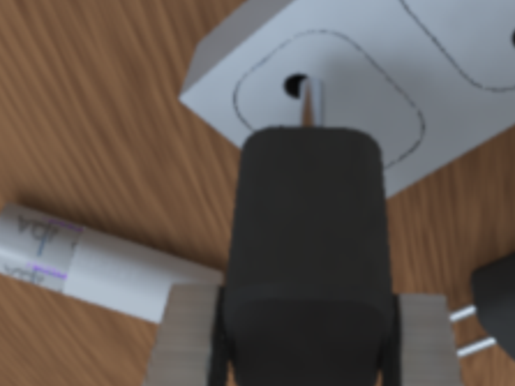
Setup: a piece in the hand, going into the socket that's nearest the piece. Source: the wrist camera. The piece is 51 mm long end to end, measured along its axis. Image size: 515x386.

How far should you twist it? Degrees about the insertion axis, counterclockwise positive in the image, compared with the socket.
+44.3
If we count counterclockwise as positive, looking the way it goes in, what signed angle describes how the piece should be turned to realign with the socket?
44.3°
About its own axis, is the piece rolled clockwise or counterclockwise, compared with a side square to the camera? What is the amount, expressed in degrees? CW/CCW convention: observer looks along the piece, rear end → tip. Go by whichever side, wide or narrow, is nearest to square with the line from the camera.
0.9° clockwise
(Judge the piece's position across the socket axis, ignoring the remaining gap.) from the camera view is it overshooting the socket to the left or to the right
to the left
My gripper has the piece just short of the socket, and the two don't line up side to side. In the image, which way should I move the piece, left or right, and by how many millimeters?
Right, 4 mm
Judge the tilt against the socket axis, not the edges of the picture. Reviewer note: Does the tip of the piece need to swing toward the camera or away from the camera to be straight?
The tip needs to swing 4.2° away from the camera.
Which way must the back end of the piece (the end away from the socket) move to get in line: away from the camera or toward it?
Toward it
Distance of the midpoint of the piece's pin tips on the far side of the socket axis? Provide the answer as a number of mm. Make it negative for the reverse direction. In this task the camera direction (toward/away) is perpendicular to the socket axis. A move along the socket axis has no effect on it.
-4
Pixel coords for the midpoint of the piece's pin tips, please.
(311, 123)
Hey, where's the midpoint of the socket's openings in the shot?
(330, 115)
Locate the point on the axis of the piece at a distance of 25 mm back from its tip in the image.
(309, 221)
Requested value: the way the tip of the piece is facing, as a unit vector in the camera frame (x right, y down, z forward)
[0.00, -0.83, 0.56]
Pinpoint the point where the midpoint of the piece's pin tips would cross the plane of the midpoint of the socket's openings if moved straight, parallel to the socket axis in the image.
(312, 99)
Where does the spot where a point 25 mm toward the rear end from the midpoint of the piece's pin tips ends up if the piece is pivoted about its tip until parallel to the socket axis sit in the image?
(305, 213)
